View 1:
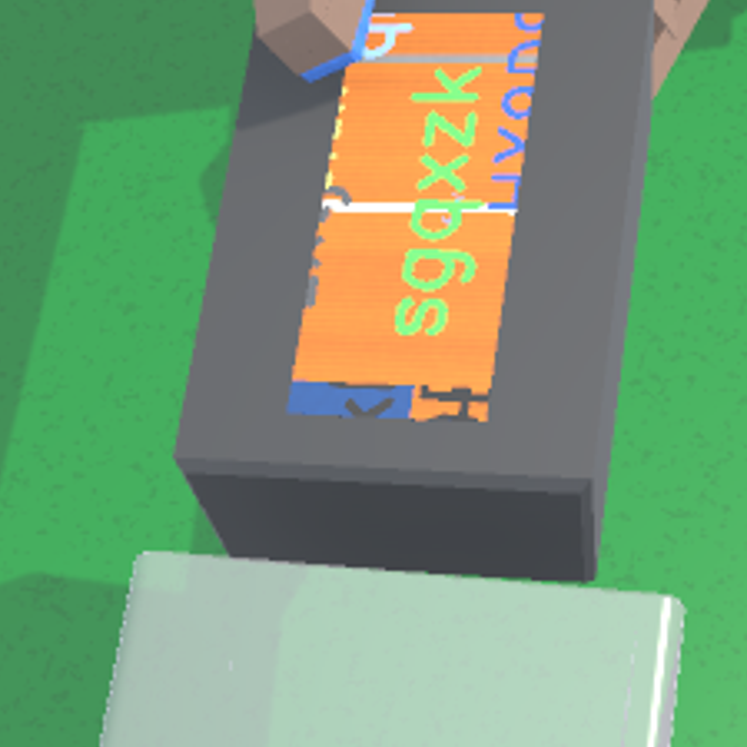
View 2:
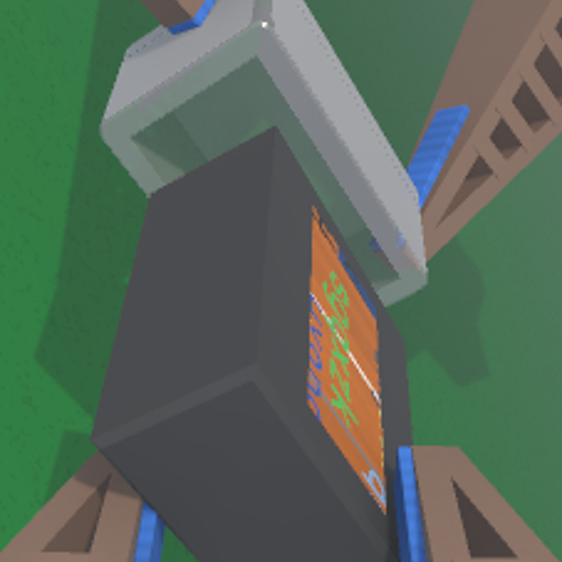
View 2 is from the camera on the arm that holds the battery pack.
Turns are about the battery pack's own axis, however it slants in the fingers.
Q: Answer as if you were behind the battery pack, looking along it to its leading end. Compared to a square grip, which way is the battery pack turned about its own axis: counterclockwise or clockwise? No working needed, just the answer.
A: counterclockwise

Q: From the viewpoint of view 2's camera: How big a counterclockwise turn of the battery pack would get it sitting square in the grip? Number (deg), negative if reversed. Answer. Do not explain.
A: -31

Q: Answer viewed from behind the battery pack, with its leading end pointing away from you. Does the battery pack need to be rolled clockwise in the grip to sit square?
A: yes

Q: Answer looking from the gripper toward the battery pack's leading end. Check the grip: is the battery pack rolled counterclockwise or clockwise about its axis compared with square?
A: counterclockwise

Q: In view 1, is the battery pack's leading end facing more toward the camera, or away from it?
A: toward

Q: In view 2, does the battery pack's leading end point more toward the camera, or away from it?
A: away
